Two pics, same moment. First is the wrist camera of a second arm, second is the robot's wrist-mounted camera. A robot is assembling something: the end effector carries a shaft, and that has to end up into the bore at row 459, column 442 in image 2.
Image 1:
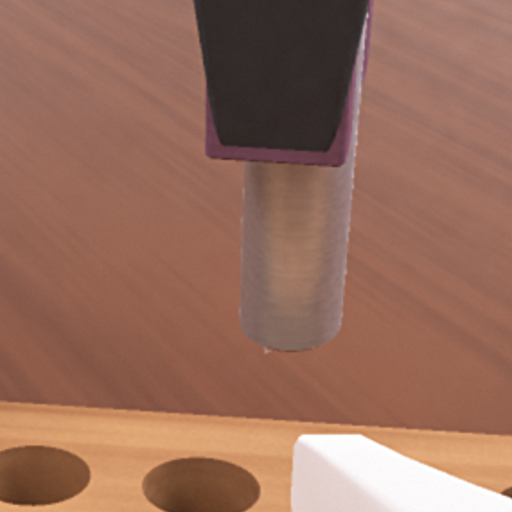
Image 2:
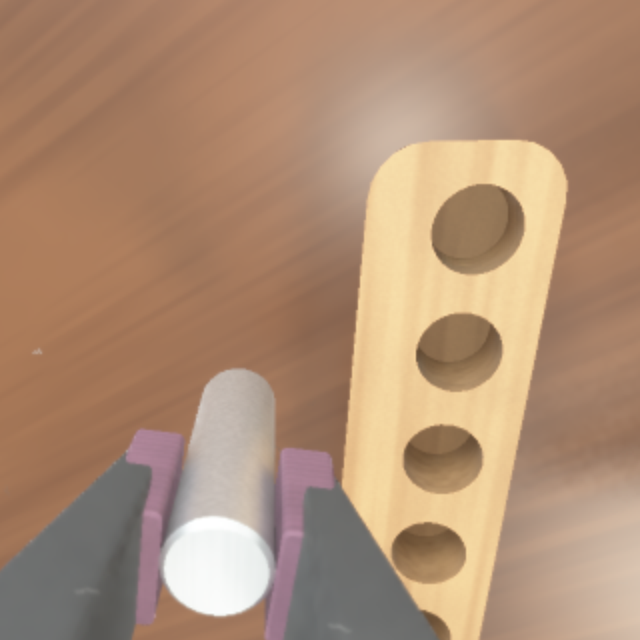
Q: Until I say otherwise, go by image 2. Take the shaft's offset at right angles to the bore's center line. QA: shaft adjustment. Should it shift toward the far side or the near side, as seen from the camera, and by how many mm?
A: Far side, 5.5 mm

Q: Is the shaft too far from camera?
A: No

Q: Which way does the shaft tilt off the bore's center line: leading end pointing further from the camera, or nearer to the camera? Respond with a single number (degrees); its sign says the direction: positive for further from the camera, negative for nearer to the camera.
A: -1

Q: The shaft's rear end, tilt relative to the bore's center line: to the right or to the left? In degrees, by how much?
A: 9° right

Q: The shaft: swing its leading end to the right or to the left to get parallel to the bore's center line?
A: Right

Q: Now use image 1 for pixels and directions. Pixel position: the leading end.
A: (289, 325)

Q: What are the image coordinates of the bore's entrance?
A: (201, 487)

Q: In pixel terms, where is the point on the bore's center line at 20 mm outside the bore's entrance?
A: (208, 353)

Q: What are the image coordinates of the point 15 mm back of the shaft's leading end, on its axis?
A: (294, 242)

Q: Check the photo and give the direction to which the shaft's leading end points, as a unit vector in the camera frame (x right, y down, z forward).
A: [0.08, 0.76, 0.65]

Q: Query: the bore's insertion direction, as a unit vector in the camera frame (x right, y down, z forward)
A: [0.02, 0.85, 0.53]

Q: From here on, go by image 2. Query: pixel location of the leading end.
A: (238, 402)

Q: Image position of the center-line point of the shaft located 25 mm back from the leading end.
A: (231, 452)

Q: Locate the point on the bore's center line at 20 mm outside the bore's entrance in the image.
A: (448, 503)

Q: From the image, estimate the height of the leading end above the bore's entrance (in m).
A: 0.0041

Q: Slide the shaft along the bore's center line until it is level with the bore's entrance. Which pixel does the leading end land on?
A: (242, 396)

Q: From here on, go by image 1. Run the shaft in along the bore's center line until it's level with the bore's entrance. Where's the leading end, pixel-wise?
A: (287, 349)

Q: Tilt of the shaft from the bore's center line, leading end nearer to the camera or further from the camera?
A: Further

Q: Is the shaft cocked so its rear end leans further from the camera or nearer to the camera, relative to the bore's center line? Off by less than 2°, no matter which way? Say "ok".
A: Nearer

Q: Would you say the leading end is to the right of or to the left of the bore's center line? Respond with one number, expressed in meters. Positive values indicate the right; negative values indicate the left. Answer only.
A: 0.0108

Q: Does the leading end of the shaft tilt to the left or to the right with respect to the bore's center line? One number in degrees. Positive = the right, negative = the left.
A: 2

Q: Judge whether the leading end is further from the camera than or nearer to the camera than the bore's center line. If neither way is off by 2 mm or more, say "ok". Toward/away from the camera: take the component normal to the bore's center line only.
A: Further

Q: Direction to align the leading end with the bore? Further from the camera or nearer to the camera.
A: Nearer
